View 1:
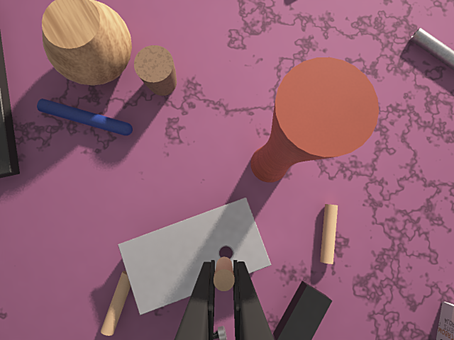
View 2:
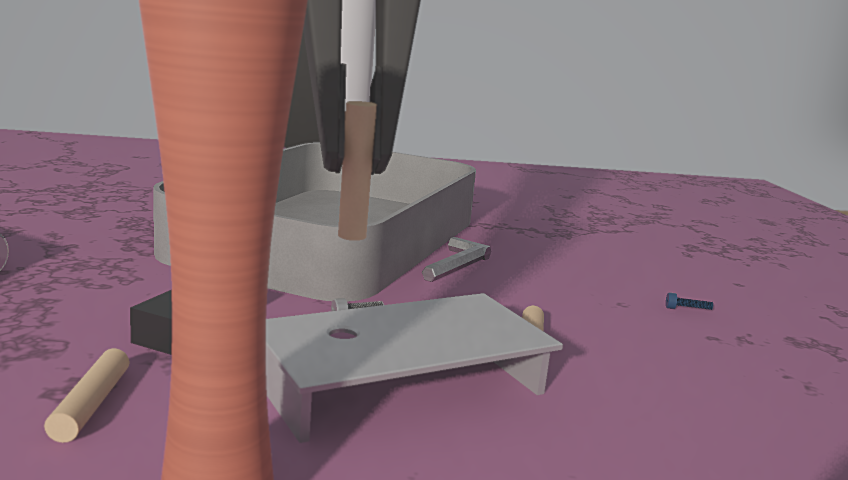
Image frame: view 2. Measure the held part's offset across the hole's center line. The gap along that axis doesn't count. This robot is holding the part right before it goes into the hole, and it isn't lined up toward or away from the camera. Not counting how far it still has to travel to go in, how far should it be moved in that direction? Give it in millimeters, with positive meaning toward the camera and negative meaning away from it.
+1.8 mm
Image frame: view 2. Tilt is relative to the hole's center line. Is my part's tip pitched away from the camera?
Yes.
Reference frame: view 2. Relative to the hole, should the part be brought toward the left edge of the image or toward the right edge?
It should be brought toward the left edge.
